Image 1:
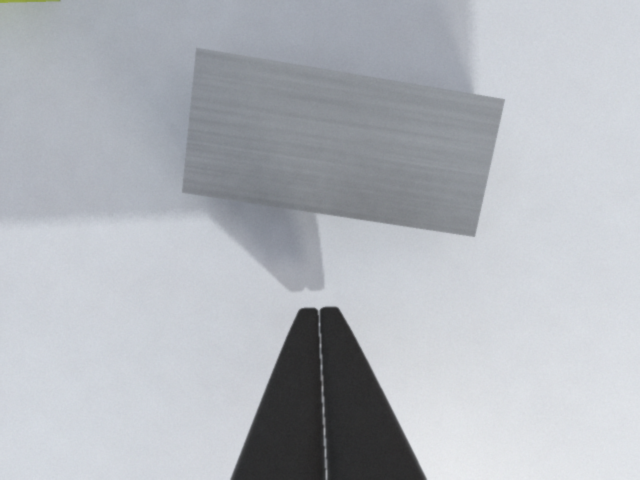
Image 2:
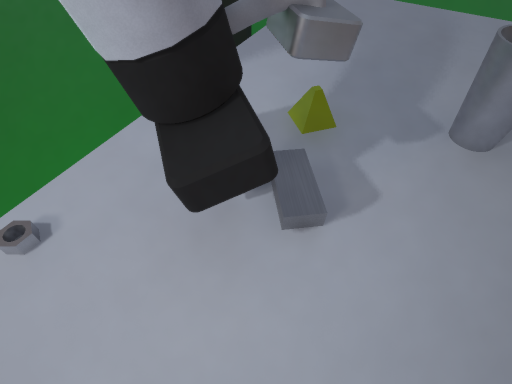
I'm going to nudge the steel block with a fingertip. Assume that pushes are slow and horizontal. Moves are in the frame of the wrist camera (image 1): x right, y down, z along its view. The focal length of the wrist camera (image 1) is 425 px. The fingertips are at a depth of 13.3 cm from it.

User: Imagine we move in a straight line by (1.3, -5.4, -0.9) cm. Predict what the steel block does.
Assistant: It slides, and turns counterclockwise by about 20° (seen from above).
